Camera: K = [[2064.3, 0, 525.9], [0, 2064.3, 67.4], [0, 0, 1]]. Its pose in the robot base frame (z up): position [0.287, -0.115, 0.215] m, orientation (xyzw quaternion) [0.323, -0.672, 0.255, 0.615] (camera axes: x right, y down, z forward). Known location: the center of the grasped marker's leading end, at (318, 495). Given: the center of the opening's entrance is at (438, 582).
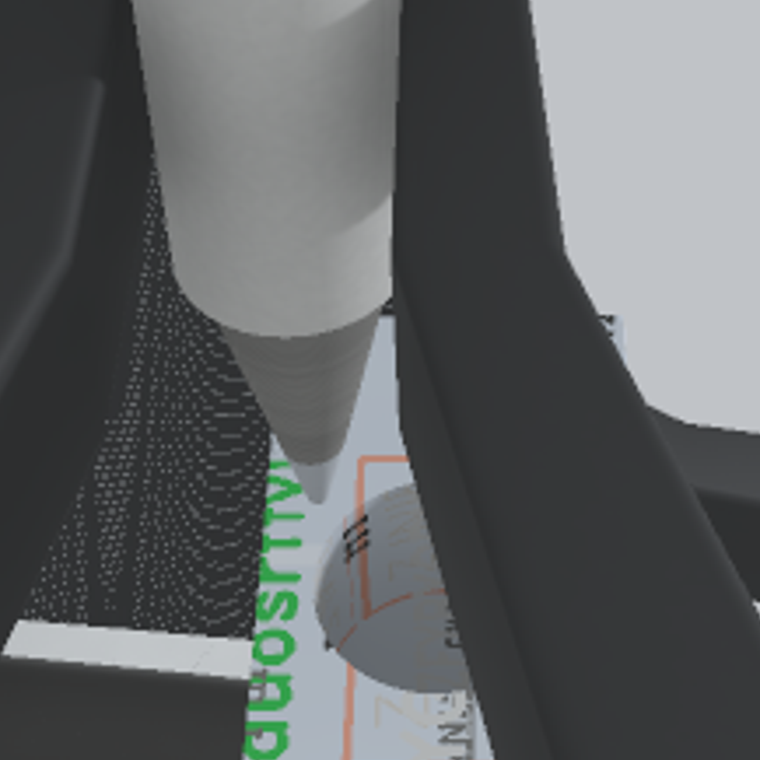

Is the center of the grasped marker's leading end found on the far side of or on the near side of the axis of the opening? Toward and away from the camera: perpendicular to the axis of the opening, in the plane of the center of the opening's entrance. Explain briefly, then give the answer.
Leading end at (318, 495), opening at (438, 582)
Gap along the axis ≈ 7.8 mm
Pushed straight in, it lands at (324, 559)
Its miss has a component of 32.9 px to the far side
Scale that way ≈ 11.38 px/mm
Offset = 32.9 / 11.38 = 2.9 mm
So: far side
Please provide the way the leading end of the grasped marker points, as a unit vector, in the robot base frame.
[-1.00, 0.01, -0.04]
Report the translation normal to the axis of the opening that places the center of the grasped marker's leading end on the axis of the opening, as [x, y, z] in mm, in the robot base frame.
[-0.4, 0.9, 8.7]
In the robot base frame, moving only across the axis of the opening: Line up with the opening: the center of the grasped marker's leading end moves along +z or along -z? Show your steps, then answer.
Move right ≈ 8.3 mm, along [-0.04, -0.23, 0.97]
Move to the far side ≈ -2.9 mm, along [0.01, -0.97, -0.23]
z: 8.3 × 0.97 + -2.9 × -0.23 = 8.7 mm
So: +z
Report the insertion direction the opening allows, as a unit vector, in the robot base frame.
[-1.00, 0.00, -0.04]
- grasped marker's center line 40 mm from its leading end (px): (277, 80)
